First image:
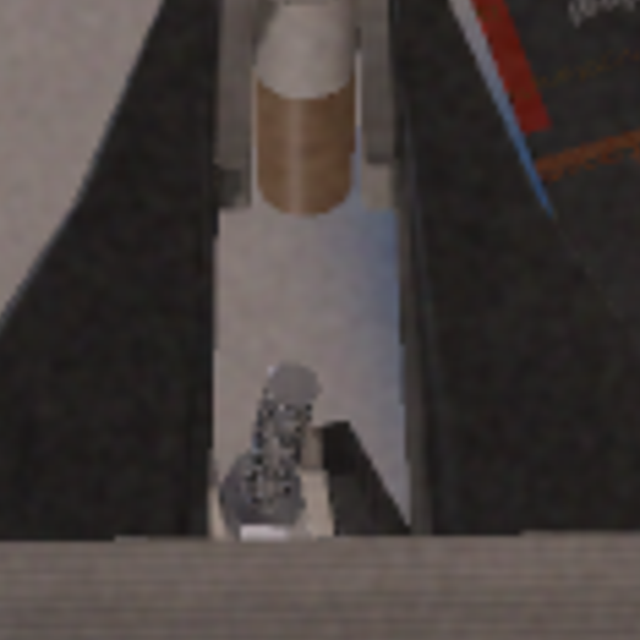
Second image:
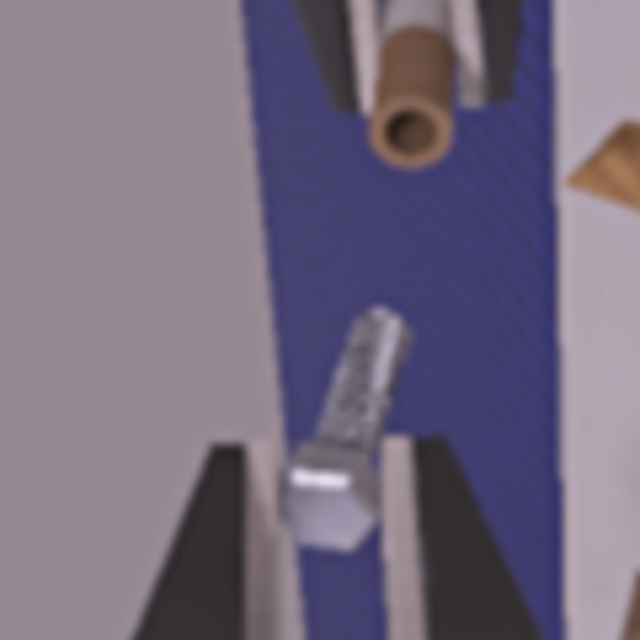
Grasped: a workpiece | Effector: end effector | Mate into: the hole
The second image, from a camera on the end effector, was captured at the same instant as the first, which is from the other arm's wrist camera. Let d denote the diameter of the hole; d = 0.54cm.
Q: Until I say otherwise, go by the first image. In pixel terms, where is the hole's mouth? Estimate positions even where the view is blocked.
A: [305, 177]
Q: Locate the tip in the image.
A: [293, 384]
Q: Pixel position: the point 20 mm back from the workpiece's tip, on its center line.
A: [261, 497]
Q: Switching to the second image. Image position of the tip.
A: [382, 332]
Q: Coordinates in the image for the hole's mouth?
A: [410, 133]
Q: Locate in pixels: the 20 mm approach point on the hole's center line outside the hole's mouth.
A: [400, 255]
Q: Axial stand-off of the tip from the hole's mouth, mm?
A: 30 mm
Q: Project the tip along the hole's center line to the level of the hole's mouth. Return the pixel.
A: [399, 140]
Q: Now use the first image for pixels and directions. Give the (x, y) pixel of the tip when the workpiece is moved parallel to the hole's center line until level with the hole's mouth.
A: [291, 171]
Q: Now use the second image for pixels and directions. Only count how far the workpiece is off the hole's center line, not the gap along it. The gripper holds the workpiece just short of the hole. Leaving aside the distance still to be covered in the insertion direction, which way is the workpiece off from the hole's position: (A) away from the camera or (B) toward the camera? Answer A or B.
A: A
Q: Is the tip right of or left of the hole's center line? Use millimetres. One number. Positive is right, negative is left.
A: -1
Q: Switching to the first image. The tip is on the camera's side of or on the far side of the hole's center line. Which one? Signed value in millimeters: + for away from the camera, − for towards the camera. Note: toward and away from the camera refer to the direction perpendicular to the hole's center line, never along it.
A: +1
